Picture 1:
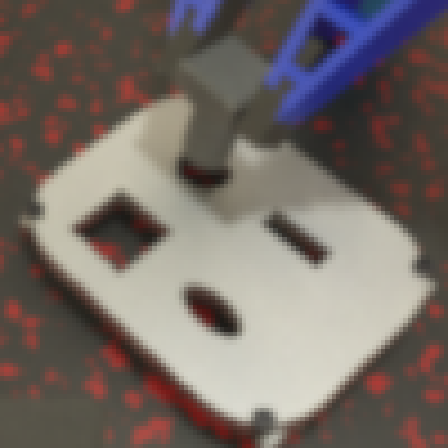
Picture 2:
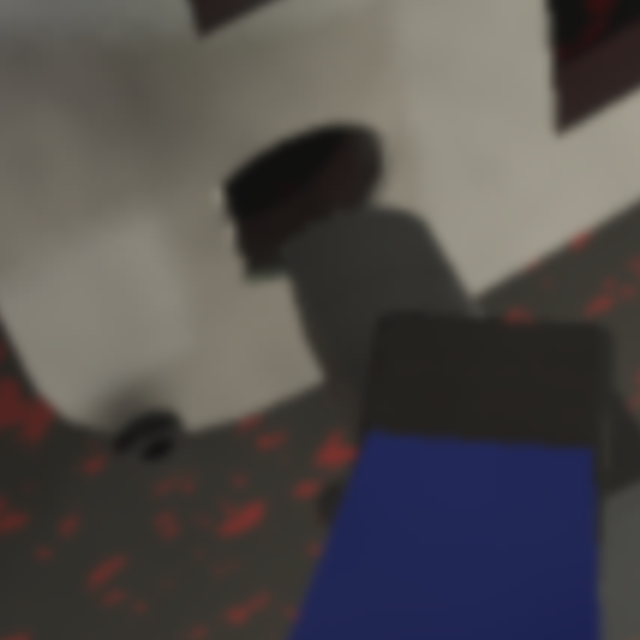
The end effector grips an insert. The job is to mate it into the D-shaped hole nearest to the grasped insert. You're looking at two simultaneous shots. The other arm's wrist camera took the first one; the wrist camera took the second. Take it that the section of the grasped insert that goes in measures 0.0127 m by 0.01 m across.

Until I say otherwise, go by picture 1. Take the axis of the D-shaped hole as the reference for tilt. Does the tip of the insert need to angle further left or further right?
Further right
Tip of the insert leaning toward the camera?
Yes
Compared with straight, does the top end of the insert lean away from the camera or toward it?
away
